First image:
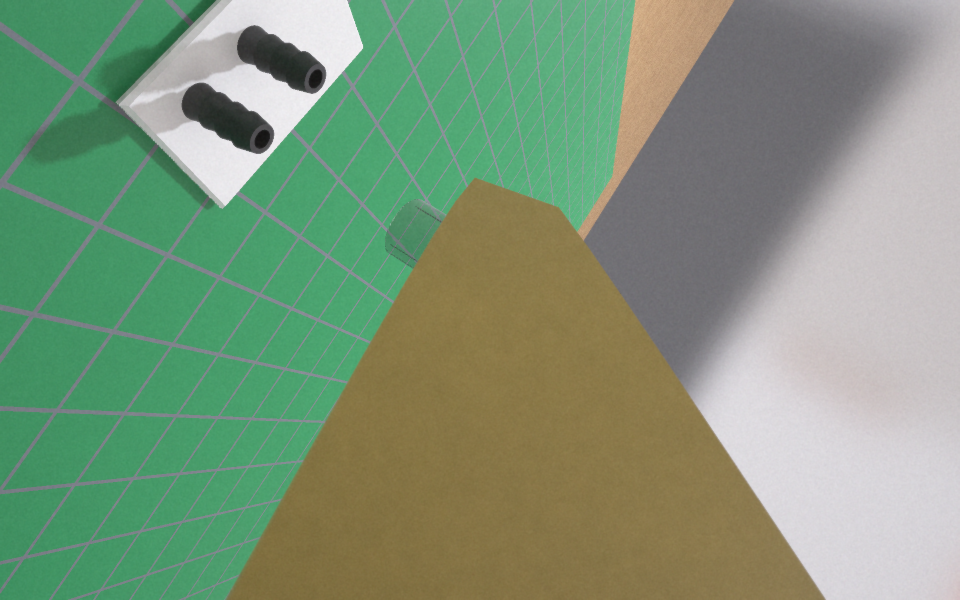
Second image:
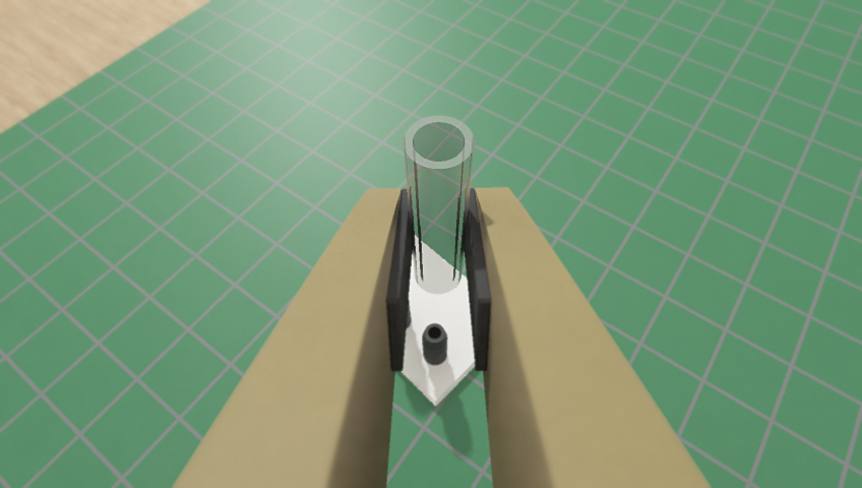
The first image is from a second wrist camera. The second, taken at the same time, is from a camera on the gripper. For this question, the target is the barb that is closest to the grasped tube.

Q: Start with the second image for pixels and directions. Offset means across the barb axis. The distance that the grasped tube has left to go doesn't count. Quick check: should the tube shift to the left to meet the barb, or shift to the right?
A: It should shift to the left.

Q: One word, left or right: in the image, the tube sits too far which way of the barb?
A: right

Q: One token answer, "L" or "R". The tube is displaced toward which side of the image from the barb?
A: R

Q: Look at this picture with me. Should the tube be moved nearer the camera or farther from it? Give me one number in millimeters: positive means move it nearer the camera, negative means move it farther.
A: +1.0 mm

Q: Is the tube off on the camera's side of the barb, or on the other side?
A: the other side
